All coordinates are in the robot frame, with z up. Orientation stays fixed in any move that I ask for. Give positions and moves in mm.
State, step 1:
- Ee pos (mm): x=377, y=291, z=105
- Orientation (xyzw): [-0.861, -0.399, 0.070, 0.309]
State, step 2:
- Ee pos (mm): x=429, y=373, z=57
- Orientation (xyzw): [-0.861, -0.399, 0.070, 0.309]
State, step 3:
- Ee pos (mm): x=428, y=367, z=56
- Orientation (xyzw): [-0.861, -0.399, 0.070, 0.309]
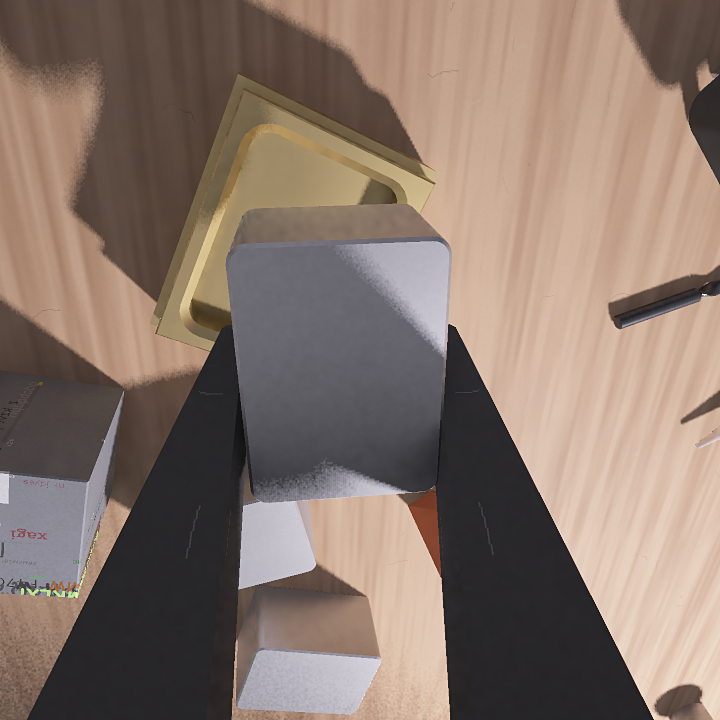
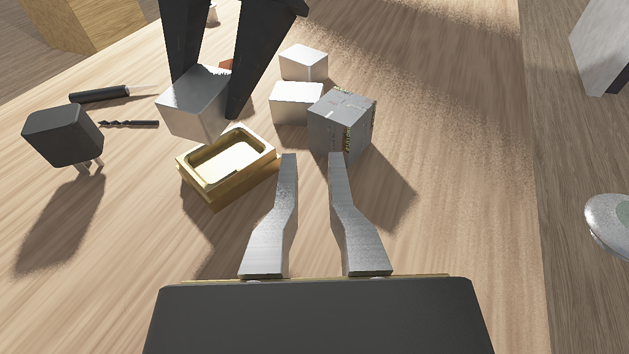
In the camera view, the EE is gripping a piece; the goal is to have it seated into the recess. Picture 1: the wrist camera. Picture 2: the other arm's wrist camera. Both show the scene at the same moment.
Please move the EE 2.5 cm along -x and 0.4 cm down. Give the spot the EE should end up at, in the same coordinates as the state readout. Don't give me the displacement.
x=403, y=367, z=52
